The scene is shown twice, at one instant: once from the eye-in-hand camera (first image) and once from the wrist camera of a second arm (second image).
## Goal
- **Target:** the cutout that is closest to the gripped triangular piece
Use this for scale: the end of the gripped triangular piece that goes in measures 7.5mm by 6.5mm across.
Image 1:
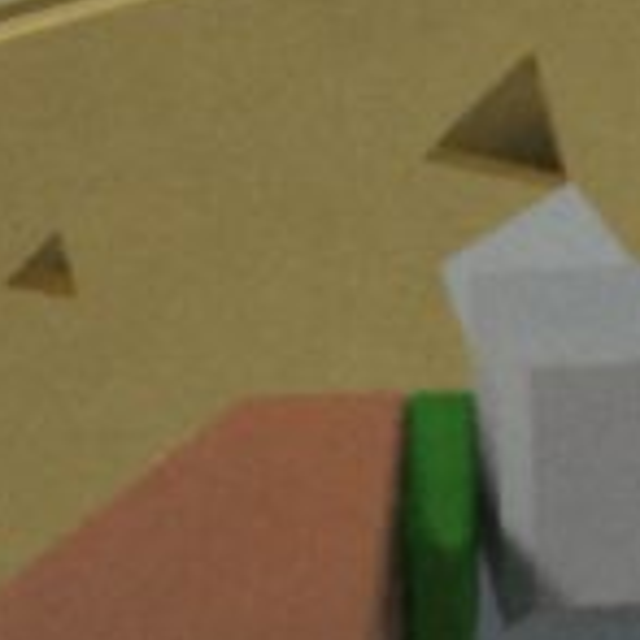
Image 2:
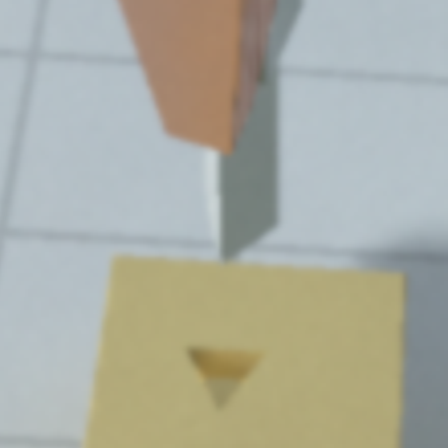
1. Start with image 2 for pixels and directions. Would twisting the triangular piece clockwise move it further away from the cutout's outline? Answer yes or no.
Yes

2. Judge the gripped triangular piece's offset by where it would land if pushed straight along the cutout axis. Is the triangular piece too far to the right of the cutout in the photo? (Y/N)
Y

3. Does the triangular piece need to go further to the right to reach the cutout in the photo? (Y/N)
N

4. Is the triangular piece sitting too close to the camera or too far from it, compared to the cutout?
Too close
